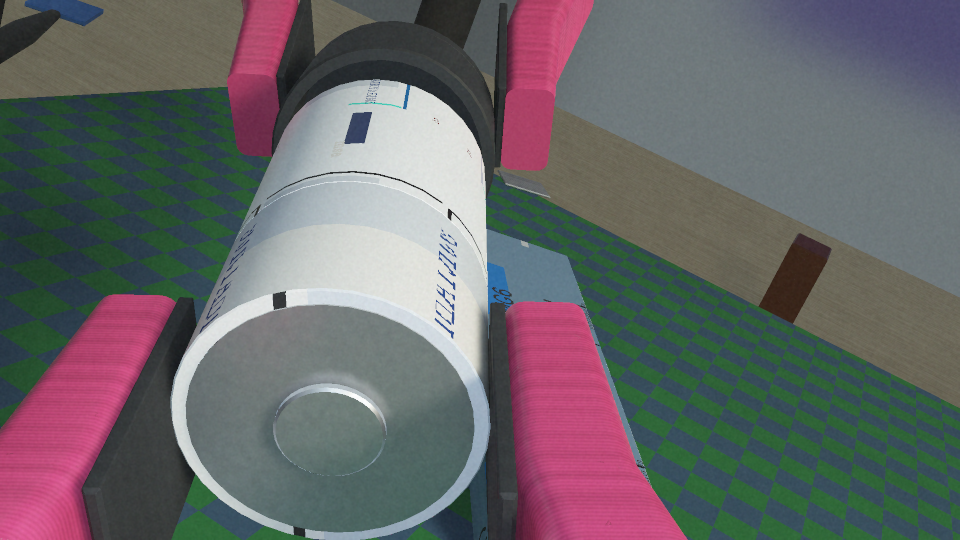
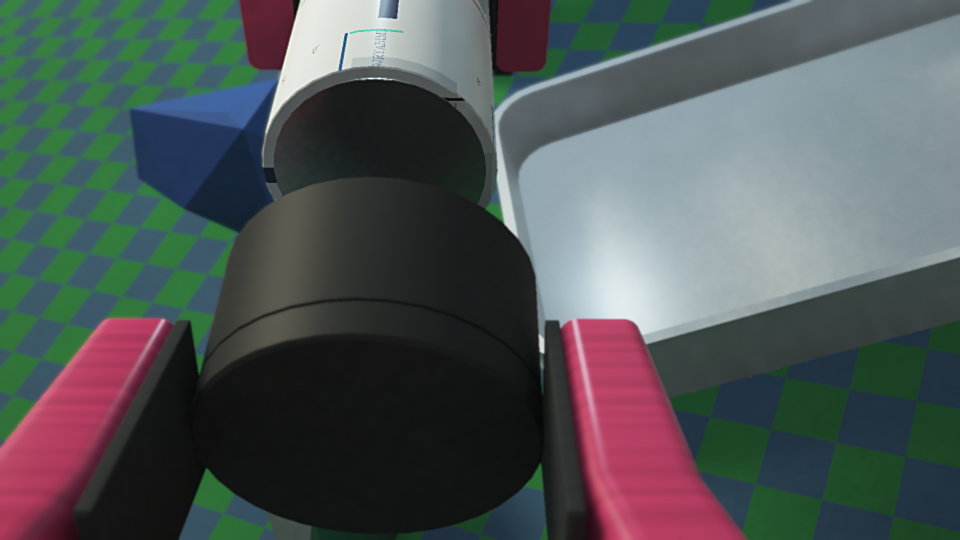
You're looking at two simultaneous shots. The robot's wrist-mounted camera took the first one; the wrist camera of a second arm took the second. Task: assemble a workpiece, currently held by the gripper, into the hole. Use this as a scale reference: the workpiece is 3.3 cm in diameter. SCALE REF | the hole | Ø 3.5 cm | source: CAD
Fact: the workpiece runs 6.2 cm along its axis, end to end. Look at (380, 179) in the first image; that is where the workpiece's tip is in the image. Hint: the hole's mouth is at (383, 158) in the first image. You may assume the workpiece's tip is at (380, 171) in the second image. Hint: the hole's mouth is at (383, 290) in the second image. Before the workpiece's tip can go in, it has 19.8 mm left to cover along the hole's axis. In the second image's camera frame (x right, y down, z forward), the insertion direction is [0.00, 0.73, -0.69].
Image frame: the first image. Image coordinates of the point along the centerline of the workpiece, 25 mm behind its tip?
(364, 257)
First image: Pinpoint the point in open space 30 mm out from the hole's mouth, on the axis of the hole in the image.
(363, 220)
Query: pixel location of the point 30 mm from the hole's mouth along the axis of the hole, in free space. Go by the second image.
(396, 142)
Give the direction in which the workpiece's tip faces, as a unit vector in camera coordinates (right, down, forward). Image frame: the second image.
[0.02, 0.66, -0.75]
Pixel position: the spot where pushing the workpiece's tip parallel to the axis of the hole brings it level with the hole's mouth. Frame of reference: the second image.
(369, 274)
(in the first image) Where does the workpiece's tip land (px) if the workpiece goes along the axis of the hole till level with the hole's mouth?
(391, 142)
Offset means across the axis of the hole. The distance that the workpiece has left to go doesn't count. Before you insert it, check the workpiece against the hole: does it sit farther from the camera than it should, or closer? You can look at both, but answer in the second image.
Closer
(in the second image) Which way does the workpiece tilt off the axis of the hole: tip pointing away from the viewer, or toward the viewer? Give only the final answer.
toward
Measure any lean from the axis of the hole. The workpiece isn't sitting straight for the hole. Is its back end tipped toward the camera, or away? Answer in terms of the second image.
Away
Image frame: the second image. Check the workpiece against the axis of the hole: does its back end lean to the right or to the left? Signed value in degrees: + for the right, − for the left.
-0.3
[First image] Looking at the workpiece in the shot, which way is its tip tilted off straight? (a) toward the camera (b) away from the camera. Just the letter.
a
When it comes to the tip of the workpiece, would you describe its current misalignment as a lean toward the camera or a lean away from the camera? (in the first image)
Toward
